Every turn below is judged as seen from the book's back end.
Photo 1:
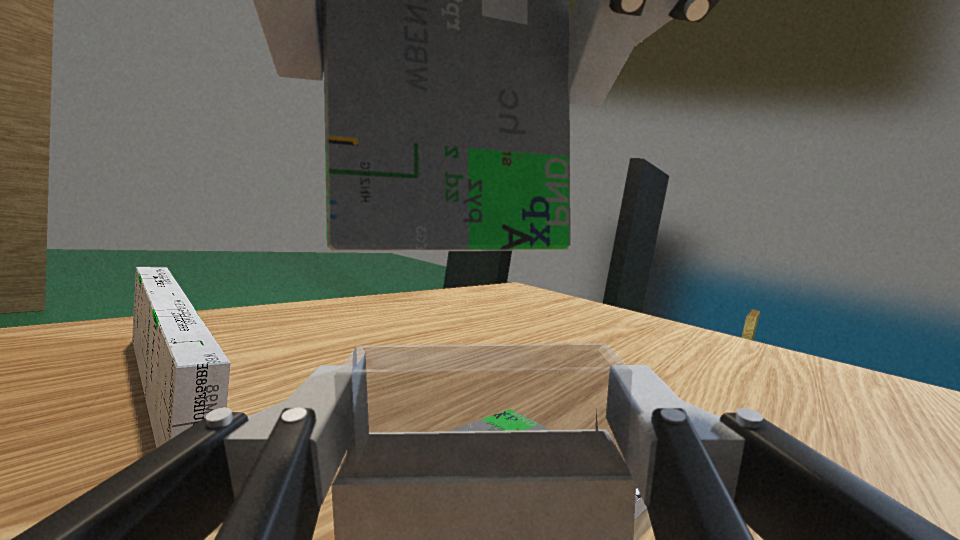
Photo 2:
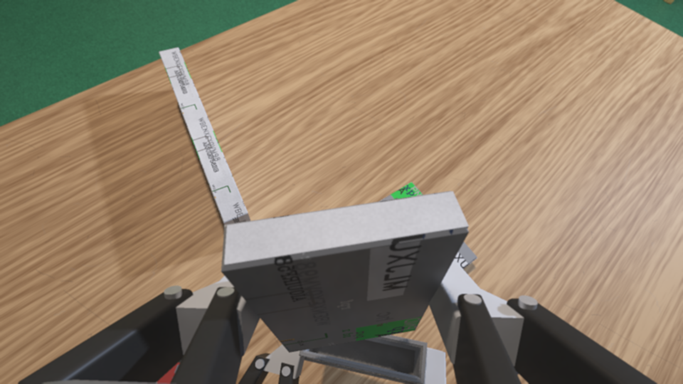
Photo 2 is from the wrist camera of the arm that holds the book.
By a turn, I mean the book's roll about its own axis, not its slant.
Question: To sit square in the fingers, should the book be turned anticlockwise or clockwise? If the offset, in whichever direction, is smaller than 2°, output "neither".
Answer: clockwise
